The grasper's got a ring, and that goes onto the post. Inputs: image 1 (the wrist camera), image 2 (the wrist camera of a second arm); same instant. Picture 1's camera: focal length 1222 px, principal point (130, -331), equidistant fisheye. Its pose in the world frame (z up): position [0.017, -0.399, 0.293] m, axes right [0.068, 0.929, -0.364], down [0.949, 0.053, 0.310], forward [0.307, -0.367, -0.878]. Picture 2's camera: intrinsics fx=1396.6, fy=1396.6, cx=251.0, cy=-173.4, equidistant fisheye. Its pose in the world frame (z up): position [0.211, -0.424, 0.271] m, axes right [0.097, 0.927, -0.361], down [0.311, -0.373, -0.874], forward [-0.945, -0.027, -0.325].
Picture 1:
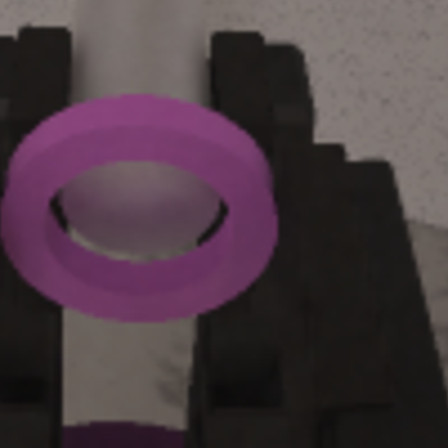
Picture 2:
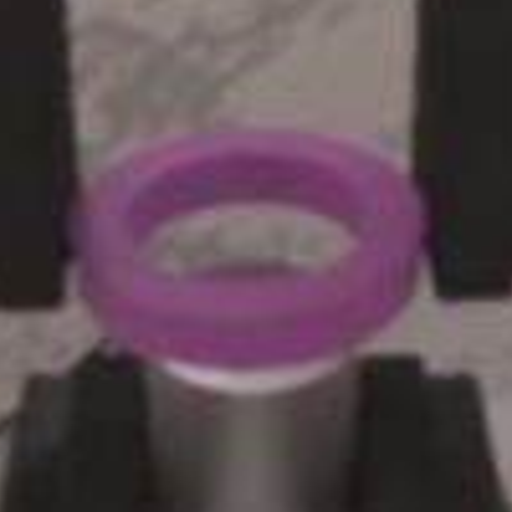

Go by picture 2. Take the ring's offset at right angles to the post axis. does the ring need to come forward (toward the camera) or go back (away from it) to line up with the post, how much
forward, 4 mm
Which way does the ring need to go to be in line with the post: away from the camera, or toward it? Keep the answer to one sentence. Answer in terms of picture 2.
It needs to go toward the camera.
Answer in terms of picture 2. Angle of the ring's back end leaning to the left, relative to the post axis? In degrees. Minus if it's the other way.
+2
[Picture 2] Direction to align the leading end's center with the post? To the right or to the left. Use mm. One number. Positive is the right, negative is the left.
0
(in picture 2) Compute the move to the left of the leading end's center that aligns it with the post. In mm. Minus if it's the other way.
0
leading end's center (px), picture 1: (139, 197)
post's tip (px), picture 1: (140, 200)
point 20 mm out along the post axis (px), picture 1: (141, 326)
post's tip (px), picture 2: (251, 322)
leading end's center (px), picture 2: (248, 267)
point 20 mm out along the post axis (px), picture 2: (251, 125)
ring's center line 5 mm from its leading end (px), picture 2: (246, 219)
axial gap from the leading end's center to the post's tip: 3 mm
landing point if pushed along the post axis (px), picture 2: (248, 297)
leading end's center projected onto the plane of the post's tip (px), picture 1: (139, 178)
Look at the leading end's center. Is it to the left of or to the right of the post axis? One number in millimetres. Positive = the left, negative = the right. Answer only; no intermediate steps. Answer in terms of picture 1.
0
